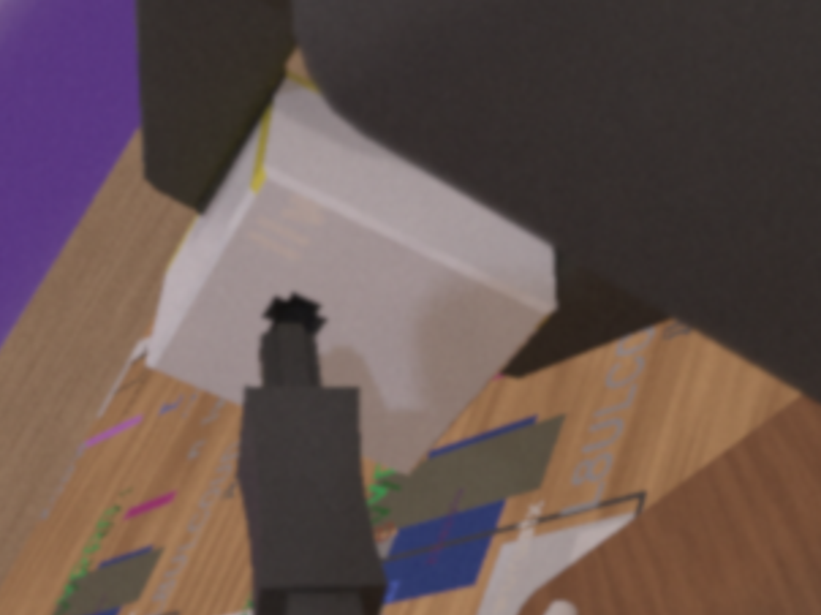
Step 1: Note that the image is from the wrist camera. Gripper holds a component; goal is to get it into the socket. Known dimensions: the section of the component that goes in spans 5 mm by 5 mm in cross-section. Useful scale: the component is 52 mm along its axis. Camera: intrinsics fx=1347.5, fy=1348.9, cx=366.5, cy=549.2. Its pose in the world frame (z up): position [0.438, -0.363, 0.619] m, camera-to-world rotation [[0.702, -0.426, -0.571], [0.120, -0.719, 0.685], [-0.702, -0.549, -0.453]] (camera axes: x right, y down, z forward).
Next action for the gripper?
Tilt the component's rear end 10° left and 4° towards the camera, pivoting on its tip. Turn it 21° clockwise, as seen from its rear end. Move the component 10 mm away from the camera. Then slide it straight in.
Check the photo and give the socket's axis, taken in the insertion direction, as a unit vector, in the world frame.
[0.00, 1.00, 0.10]
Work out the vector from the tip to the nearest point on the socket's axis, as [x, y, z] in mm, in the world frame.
[-7.4, 0.6, -6.0]
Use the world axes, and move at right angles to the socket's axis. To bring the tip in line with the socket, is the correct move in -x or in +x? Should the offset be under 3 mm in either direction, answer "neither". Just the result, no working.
-x
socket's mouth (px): (294, 318)
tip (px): (286, 340)
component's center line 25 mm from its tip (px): (311, 576)
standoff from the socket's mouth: 14 mm
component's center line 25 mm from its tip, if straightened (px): (257, 560)
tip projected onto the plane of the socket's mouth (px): (300, 241)
